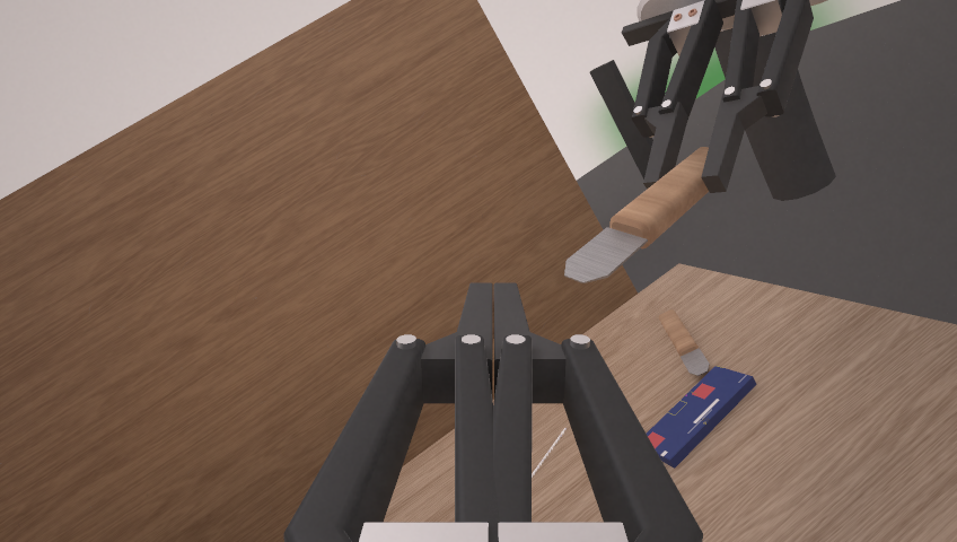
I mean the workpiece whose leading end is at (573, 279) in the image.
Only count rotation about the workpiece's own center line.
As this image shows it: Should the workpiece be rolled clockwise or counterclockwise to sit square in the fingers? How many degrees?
Counterclockwise, 16 degrees
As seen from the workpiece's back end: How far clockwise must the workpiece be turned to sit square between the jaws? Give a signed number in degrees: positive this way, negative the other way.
16
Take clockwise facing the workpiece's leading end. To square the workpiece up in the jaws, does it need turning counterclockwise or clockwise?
Counterclockwise
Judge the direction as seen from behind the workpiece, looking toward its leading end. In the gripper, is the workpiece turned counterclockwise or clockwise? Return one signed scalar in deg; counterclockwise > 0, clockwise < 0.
16
